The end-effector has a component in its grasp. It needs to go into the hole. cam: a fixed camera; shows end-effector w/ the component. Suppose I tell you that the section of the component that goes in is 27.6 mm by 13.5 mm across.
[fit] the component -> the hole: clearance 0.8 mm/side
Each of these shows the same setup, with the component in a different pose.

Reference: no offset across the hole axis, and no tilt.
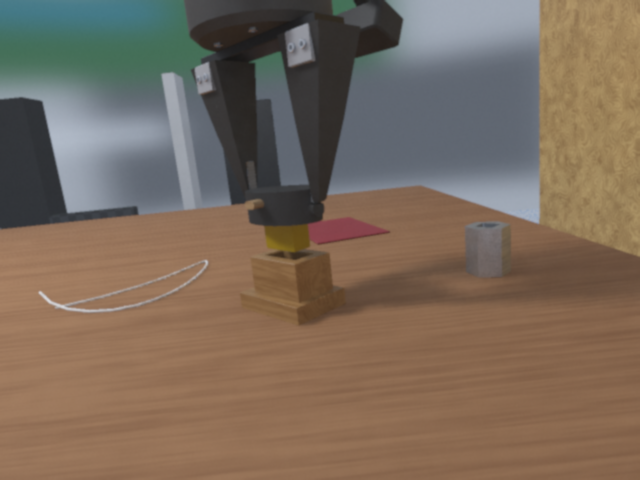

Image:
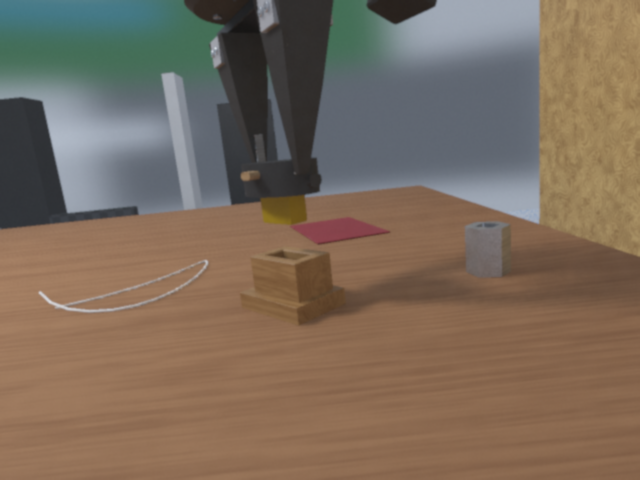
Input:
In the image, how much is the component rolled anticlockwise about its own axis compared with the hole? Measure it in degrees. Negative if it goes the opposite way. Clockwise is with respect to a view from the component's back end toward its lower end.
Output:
0.0
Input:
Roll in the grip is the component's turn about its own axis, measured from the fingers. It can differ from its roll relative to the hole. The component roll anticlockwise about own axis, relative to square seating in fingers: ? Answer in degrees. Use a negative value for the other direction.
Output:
16.7
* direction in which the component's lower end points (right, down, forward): [0.10, 0.97, 0.21]

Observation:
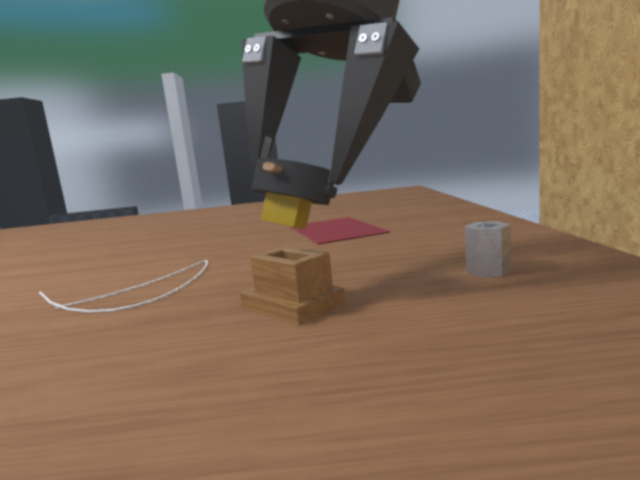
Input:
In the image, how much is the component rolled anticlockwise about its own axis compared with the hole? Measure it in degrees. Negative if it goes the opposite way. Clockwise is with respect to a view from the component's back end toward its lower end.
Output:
10.7
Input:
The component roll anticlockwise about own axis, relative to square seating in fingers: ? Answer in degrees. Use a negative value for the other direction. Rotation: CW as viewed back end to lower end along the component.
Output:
1.4
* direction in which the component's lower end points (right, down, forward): [-0.22, 0.98, 0.00]
